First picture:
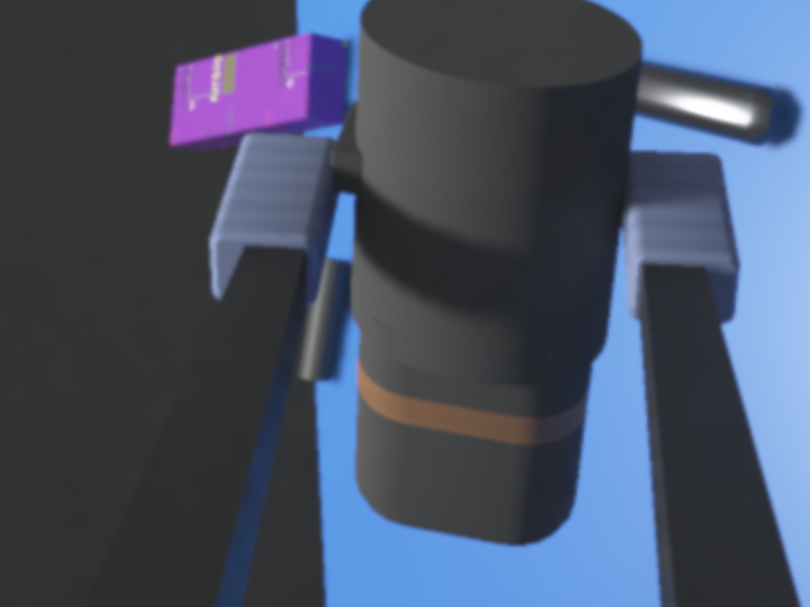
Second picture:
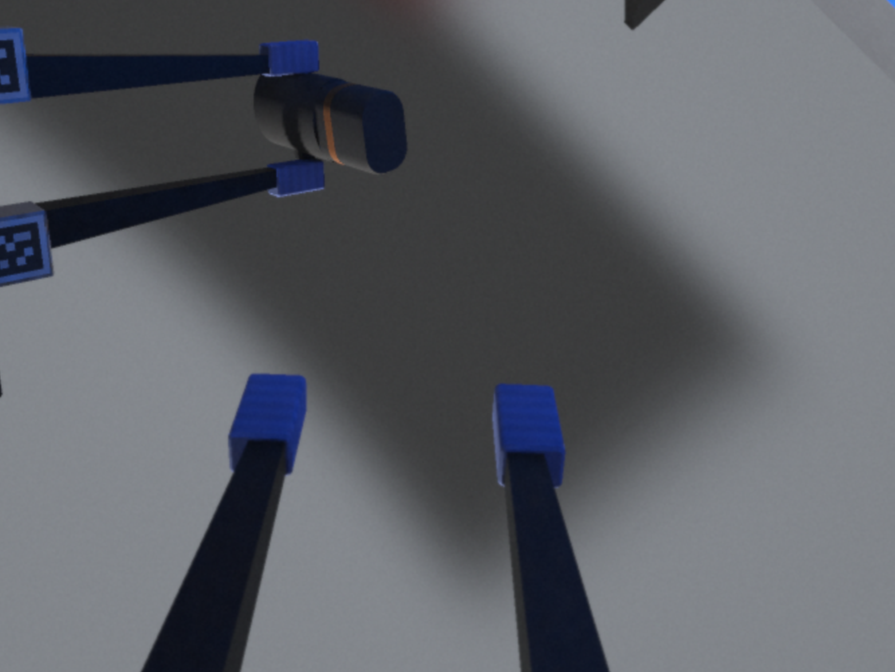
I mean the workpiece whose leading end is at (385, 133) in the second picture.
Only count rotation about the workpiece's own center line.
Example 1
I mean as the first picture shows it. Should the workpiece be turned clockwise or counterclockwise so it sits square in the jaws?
counterclockwise
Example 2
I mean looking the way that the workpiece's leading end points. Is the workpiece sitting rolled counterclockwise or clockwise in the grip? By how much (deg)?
8° clockwise
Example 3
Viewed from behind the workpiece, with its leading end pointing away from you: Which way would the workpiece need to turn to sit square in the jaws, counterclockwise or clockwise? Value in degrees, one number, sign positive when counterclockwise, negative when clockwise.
8
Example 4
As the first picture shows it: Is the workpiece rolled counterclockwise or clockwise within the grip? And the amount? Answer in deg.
8° clockwise
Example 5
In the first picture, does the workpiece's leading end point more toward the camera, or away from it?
away
